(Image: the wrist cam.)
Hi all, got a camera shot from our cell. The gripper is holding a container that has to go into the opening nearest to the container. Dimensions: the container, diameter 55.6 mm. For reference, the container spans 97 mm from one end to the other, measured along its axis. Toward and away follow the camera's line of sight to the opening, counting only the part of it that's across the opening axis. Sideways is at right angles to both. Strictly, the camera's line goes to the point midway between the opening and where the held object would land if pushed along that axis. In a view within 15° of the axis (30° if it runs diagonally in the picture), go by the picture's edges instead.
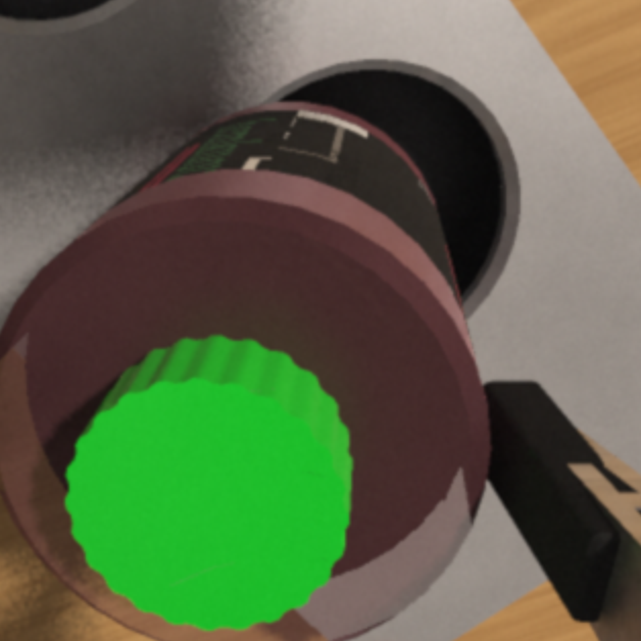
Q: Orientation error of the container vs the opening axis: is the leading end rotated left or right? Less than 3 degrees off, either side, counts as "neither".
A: Right

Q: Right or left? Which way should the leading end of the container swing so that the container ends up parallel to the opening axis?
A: Left

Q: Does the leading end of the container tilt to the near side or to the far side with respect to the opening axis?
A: Far side

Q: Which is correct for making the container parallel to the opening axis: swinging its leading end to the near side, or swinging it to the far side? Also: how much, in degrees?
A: Near side, 10 degrees
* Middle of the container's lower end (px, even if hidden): [285, 256]
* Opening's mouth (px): [359, 226]
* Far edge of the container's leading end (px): [347, 373]
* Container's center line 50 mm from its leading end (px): [256, 347]
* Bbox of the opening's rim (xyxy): [210, 71, 509, 361]
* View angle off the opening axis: 21 degrees
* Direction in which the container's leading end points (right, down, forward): [0.22, -0.39, 0.89]
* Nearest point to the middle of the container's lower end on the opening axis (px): [368, 239]
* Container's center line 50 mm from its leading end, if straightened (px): [334, 371]
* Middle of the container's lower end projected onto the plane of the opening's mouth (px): [279, 242]
